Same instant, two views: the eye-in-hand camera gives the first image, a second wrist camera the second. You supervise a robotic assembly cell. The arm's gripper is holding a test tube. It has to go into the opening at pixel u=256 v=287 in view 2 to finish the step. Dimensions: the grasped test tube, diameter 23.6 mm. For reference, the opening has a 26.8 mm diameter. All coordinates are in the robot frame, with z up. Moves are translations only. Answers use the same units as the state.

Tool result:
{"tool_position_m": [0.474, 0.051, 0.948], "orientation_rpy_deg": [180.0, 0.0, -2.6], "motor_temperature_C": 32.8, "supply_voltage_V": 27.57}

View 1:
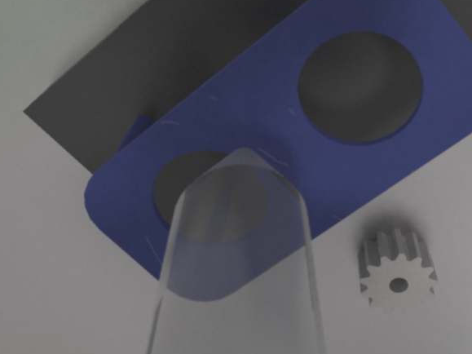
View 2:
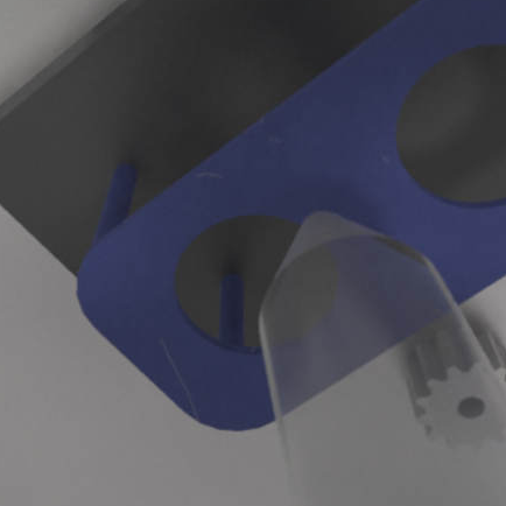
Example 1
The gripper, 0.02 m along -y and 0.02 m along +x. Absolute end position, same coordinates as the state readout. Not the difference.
[0.494, 0.031, 0.948]
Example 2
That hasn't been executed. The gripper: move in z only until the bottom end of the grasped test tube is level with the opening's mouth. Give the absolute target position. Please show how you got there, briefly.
Now at [0.474, 0.051, 0.948]
Move by [0.000, 0.000, -0.006]
x: 0.474 + 0.000 = 0.474
y: 0.051 + 0.000 = 0.051
z: 0.948 - 0.006 = 0.942
Answer: [0.474, 0.051, 0.942]
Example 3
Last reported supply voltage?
27.57 V
